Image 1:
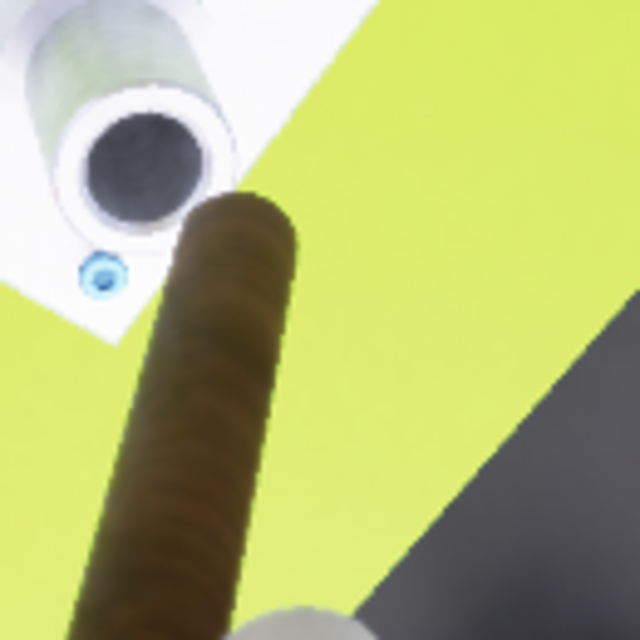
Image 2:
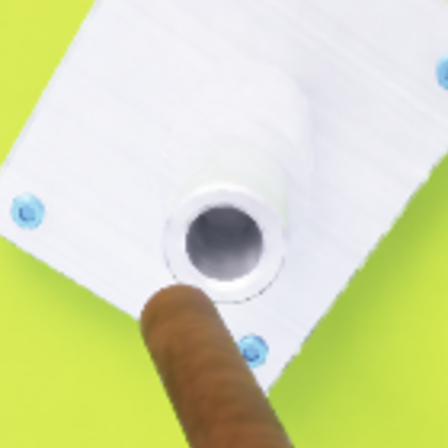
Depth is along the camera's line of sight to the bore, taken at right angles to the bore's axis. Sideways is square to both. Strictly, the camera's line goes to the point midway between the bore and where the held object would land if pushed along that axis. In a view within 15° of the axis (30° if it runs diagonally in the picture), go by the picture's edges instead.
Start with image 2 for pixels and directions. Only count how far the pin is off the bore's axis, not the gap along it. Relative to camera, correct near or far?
Near
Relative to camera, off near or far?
Far
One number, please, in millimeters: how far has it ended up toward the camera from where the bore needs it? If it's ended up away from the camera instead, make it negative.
-2 mm
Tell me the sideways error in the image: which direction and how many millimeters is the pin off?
Left, 3 mm
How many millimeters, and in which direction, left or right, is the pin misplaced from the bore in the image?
3 mm, left
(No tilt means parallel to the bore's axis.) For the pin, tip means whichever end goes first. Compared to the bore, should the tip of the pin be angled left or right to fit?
Right.
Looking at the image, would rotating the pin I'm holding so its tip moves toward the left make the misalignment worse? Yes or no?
Yes
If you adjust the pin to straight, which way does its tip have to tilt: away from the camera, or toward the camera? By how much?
Toward the camera, 4 degrees
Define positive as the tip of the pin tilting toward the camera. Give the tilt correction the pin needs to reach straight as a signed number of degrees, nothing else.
4
